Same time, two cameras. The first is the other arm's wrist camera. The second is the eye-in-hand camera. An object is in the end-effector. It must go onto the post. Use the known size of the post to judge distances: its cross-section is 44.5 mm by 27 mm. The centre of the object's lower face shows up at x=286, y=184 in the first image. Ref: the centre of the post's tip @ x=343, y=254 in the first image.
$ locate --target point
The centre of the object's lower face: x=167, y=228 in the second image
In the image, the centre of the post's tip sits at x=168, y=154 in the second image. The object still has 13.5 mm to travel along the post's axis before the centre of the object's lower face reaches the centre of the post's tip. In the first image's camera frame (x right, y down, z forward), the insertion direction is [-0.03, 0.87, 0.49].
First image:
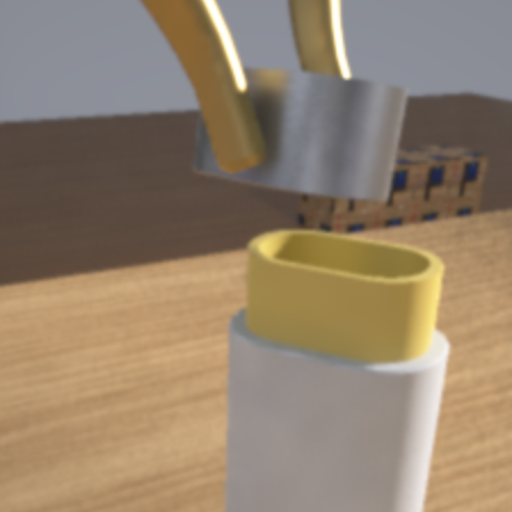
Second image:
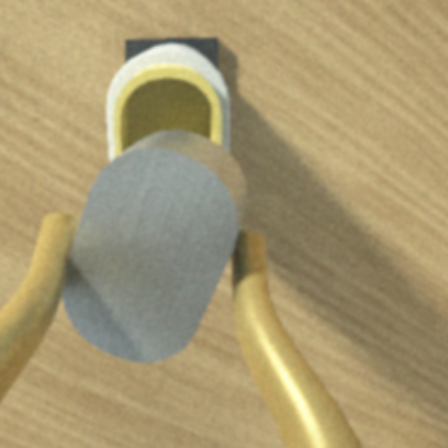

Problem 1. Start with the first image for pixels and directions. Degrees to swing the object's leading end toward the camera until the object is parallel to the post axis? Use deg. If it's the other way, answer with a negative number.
-10

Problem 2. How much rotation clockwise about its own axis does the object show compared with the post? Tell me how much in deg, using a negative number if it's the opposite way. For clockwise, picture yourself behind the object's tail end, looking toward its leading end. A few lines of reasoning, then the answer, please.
Across its leading end, its midline runs from x=218, y=171 to x=368, y=200
Matched to the post, that would run from x=194, y=169 to x=388, y=201
So it's rolled about 22° clockwise
So: 22

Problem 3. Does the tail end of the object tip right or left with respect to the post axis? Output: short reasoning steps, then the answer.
Leading end at x=286, y=184
20 mm back along its center line: x=300, y=90
If it were straight, that would be at x=291, y=90
The difference has a component of 8.0 px right
At about 4.63 px/mm, that's 8.0 / 4.63 = 1.7 mm
Its tail end leans asin(1.7 / 20) = 5° that way, so its leading end points left
So: right

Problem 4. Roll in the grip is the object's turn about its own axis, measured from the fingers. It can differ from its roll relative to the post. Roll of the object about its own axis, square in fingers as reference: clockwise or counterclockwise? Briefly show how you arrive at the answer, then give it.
Across its leading end, its midline runs from x=218, y=171 to x=368, y=200
Square in the fingers, that would run from x=201, y=169 to x=383, y=201
So it's rolled about 15° clockwise
So: clockwise

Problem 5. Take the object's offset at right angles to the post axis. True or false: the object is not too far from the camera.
False

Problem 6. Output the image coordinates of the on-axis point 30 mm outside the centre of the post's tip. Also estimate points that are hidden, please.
x=356, y=114

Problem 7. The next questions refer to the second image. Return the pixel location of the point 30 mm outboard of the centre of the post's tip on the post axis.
x=165, y=185

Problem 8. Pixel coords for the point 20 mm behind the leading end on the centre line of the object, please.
x=146, y=259

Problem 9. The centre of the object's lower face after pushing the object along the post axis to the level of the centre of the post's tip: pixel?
x=167, y=211

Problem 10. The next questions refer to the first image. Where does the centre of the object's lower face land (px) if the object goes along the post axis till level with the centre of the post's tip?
x=283, y=242
